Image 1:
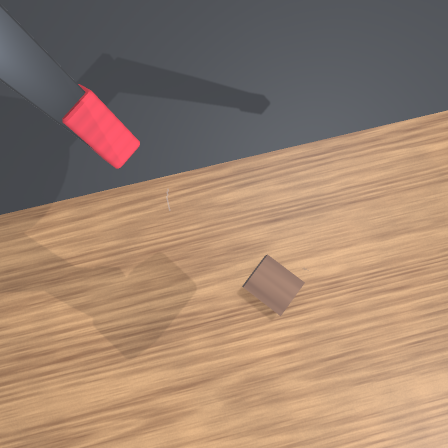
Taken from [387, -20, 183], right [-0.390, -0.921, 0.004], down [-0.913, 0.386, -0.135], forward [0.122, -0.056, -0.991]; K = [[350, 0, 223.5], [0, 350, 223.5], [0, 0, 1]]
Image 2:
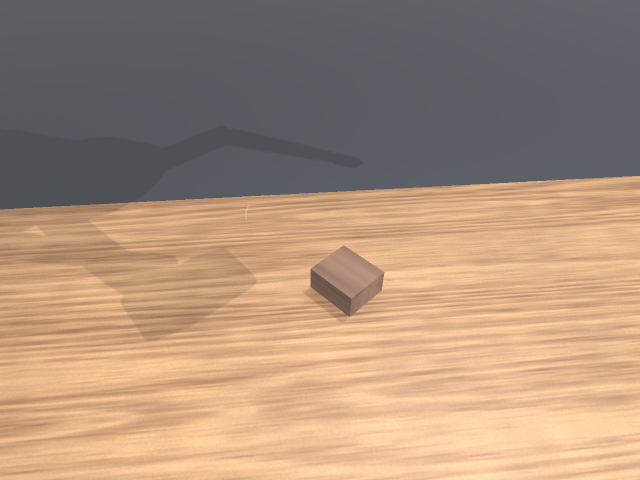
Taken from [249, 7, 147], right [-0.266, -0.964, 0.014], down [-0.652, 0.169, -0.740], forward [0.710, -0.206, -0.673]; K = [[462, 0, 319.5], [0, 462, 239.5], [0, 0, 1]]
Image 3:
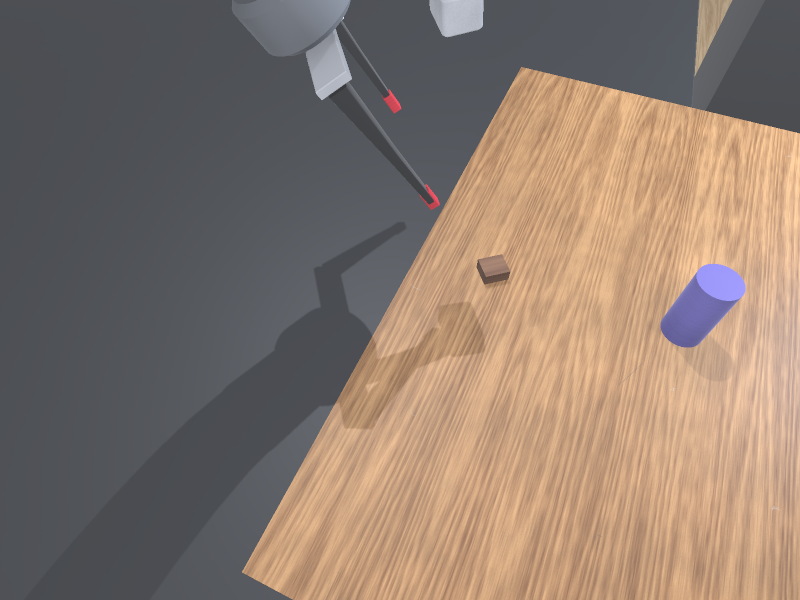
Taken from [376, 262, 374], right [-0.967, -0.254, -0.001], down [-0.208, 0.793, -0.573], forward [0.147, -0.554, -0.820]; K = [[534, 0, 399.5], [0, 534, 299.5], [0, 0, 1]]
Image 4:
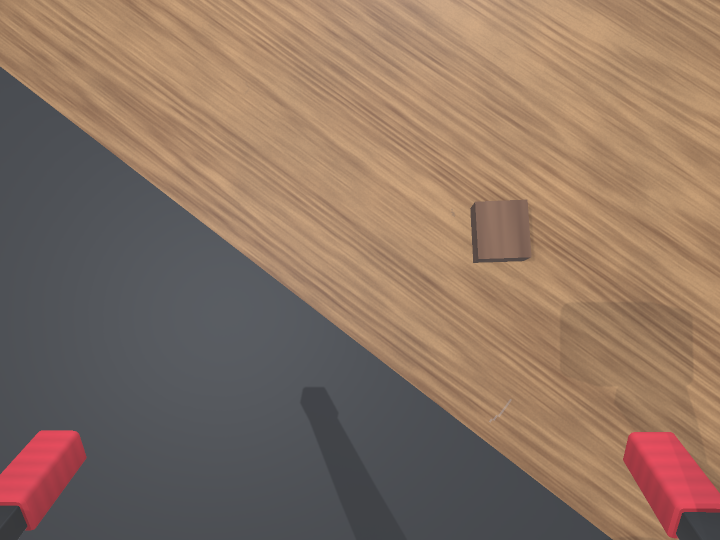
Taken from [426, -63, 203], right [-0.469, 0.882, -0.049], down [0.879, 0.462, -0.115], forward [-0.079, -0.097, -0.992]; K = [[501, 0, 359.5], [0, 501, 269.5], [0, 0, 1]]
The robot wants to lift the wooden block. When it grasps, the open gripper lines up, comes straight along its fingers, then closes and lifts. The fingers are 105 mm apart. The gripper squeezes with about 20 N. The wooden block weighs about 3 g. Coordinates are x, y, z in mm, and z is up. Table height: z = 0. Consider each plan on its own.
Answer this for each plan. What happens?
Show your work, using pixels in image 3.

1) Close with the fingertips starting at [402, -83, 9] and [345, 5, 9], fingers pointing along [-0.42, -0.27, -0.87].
Open fingertips: [468, 225] and [517, 314]
Their height above the table: 9 mm
Way in: clear.
The fingers overlap it by 4 mm from their tips.
Width at the pads: 19 mm
Once gripped, the pads press on it head-on.
Weight: about 3 g
Center of mass: [493, 269]
The pads can hold that.
Answer: It's held firmly, and lifts cleanly.

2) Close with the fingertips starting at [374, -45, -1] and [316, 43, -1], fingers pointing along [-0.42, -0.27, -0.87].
Open fingertips: [490, 268] and [545, 368]
Their height above the table: -1 mm
Way in: a finger hits the wooden block at [479, 259].
Answer: A finger hits the wooden block on the way in.

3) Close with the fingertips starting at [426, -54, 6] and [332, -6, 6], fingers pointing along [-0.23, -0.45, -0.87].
Open fingertips: [436, 245] and [534, 309]
Their height above the table: 6 mm
Way in: clear.
The fingers overlap it by 6 mm from their tips.
They meet a corner or a slope.
That's too steep for friction to hold.
Answer: It slips out as the fingers close.

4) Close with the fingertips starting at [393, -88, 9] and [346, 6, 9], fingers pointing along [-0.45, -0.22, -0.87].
Open fingertips: [479, 223] and [516, 316]
Their height above the table: 9 mm
Way in: clear.
The fingers overlap it by 4 mm from their tips.
Width at the pads: 19 mm
Once gripped, the pads press on it head-on.
Weight: about 3 g
Center of mass: [493, 269]
The pads can hold that.
Answer: It's held firmly, and lifts cleanly.

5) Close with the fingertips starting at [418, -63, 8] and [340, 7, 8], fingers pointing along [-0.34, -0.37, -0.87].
Open fingertips: [447, 237] and [522, 318]
Their height above the table: 8 mm
Way in: clear.
The fingers overlap it by 2 mm from their tips.
They only catch its edge, so the first finger pushes it aside.
Answer: A finger catches its edge, and pushes it aside.

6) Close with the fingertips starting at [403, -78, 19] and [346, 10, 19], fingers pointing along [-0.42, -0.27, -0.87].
Open fingertips: [467, 220] and [518, 312]
Their height above the table: 19 mm
Way in: clear.
Between the pads: nothing. They close 8 mm short of it.
Answer: The fingers miss it, and close on air.

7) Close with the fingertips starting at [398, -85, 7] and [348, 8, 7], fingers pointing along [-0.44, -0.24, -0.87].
Open fingertips: [472, 226] and [512, 318]
Their height above the table: 7 mm
Way in: clear.
The fingers overlap it by 7 mm from their tips.
Width at the pads: 19 mm
Once gripped, the pads press on it head-on.
Weight: about 3 g
Center of mass: [493, 269]
The pads can hold that.
Answer: It's held firmly, and lifts cleanly.

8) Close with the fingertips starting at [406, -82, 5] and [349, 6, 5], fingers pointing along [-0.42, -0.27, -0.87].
Open fingertips: [463, 227] and [512, 317]
Their height above the table: 5 mm
Way in: clear.
The fingers overlap it by 8 mm from their tips.
Width at the pads: 19 mm
Once gripped, the pads press on it head-on.
Weight: about 3 g
Center of mass: [493, 269]
The pads can hold that.
Answer: It's held firmly, and lifts cleanly.
